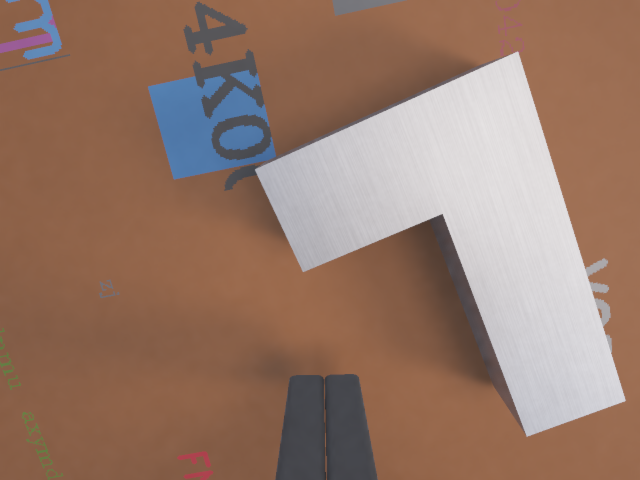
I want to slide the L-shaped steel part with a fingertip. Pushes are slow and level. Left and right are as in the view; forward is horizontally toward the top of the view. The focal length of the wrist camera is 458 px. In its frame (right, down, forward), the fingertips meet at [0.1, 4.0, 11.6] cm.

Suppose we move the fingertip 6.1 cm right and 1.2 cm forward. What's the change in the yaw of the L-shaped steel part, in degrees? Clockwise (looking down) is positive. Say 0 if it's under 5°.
-28
